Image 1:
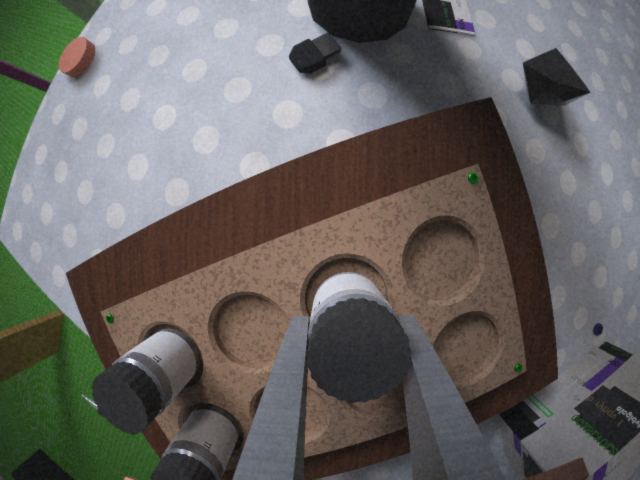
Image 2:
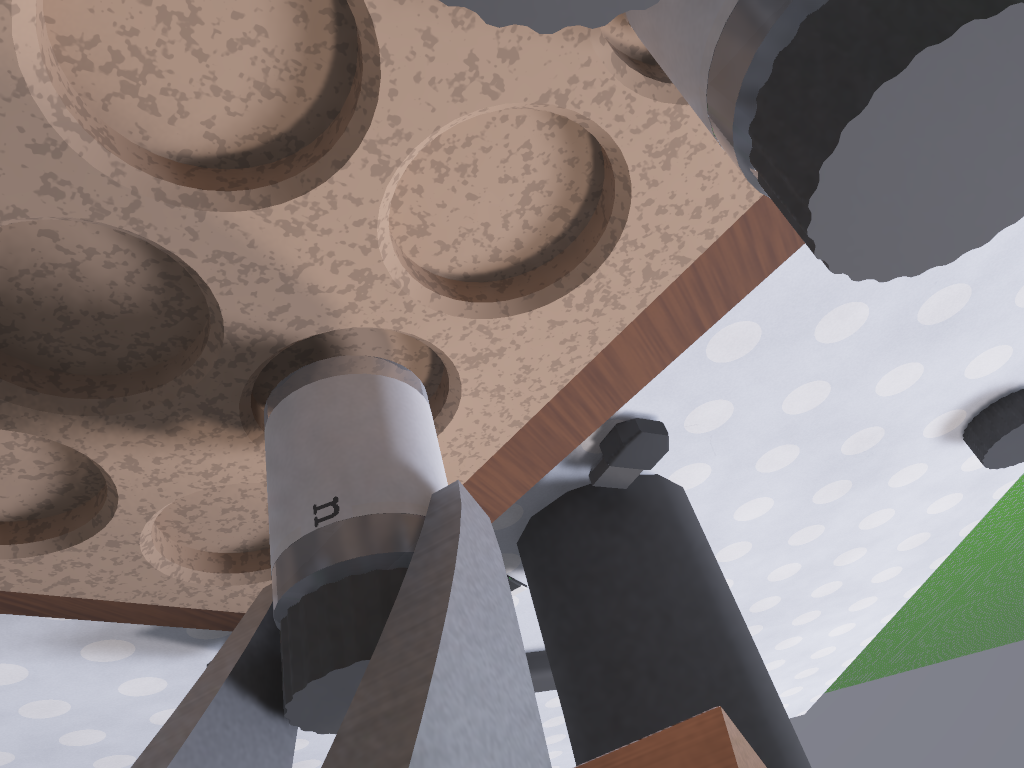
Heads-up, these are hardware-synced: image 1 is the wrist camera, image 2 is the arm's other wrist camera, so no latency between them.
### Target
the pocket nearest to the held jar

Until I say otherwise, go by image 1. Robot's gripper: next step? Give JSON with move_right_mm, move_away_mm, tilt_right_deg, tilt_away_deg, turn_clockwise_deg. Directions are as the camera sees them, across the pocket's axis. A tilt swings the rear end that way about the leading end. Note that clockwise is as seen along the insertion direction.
{"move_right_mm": 0.1, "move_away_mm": -1.9, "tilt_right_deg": 0, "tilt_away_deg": 0, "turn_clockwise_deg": 0}
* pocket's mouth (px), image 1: [346, 300]
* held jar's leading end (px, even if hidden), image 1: [347, 304]
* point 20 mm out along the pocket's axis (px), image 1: [350, 314]
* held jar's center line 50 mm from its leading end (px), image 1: [358, 353]
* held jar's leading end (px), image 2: [346, 403]
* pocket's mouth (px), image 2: [354, 406]
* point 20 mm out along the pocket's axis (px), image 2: [368, 495]
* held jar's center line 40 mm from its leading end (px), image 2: [374, 603]
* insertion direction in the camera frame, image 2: [-0.24, -0.74, 0.63]
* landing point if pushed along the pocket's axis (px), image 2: [346, 402]
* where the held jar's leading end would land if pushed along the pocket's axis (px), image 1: [347, 304]
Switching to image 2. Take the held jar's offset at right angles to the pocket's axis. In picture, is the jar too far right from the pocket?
No
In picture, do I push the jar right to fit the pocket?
Yes
